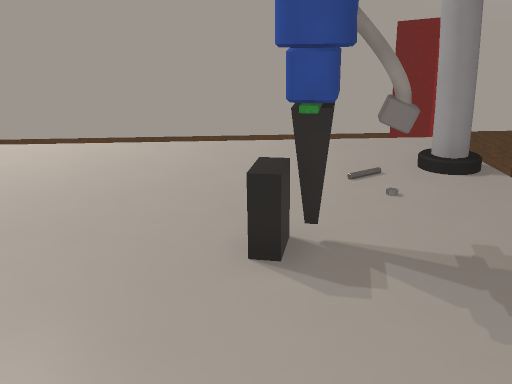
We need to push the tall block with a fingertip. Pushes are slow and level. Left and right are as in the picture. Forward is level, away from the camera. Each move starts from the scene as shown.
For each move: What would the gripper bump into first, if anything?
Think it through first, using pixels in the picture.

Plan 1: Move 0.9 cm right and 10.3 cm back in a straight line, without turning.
Path of the gripper's tip: [311, 222] to [337, 269]
Height above the table: 1.7 cm to 1.7 cm
Nothing is in the way.
Answer: Nothing

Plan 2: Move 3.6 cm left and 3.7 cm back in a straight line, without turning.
Path of the gripper's tip: [311, 222] to [277, 237]
Height above the table: 1.7 cm to 1.7 cm
After 1.7 cm, a finger hits the tall block at [287, 161].
Answer: The tall block
